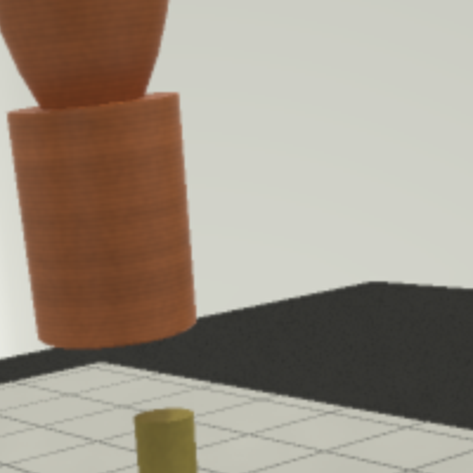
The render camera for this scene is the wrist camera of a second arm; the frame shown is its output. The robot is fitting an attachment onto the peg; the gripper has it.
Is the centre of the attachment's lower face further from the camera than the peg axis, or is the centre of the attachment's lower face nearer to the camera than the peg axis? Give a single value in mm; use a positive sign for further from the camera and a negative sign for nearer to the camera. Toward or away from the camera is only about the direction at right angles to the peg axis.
0.6
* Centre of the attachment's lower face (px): (117, 330)
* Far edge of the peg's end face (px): (162, 408)
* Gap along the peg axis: 9.0 mm
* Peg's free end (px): (163, 415)
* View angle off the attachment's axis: 79°
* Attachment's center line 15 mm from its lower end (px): (100, 173)
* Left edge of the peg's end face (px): (133, 417)
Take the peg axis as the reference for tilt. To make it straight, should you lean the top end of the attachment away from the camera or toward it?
away
